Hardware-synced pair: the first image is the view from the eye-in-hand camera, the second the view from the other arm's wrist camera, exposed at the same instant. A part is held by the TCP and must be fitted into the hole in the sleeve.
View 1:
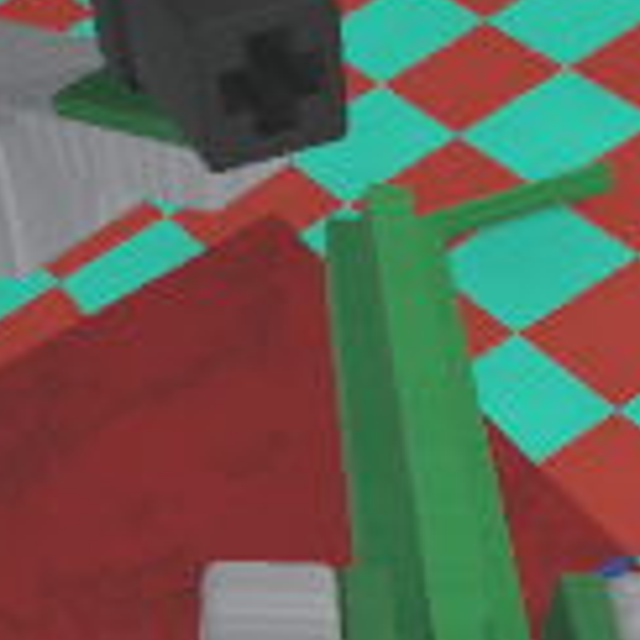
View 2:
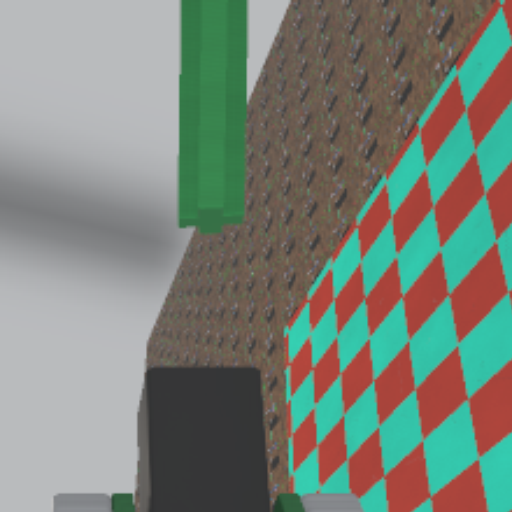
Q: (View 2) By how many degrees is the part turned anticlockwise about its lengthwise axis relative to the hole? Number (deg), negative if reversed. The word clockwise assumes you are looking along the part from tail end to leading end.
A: -10.1

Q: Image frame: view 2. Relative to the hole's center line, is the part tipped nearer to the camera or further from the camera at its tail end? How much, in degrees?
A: 16.8 degrees nearer

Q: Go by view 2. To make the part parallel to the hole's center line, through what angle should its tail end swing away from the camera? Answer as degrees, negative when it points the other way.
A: 16.8

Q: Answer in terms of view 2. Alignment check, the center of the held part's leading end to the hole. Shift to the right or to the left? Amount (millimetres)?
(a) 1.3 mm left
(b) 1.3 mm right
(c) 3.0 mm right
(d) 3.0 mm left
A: d

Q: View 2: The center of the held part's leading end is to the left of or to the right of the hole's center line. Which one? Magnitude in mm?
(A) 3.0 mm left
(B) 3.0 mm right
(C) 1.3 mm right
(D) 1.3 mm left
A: B

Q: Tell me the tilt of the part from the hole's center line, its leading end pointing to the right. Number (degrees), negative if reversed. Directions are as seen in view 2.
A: -3.9
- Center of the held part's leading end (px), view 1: [381, 236]
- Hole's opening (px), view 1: [273, 85]
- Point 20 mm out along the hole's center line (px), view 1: [359, 176]
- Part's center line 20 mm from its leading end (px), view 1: [404, 383]
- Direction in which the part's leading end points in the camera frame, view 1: [0.03, -0.67, 0.74]
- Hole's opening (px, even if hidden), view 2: [194, 392]
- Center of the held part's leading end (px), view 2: [210, 221]
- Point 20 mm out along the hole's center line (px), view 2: [188, 248]
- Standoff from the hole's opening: 24.0 mm
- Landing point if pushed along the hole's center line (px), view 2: [220, 391]
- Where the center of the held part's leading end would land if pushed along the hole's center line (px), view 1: [276, 120]

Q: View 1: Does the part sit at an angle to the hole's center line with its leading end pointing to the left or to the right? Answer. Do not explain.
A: Right
